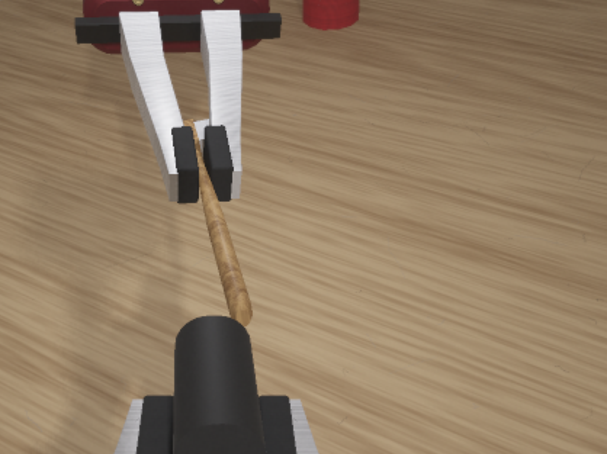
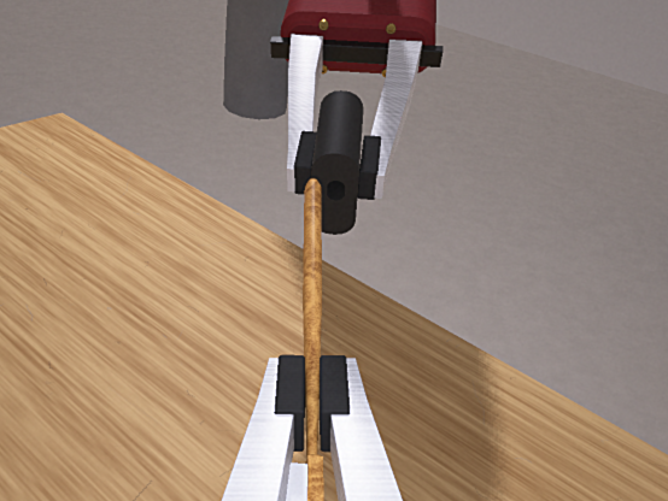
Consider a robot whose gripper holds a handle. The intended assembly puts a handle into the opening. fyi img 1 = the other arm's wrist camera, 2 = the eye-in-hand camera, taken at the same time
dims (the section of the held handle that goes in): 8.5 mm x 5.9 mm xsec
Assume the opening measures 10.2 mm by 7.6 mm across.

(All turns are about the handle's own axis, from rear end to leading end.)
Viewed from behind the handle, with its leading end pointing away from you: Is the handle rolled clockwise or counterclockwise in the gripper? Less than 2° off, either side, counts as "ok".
clockwise
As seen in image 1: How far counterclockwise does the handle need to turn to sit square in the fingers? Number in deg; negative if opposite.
-10
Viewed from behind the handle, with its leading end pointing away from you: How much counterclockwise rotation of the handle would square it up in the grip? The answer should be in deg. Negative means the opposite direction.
+10
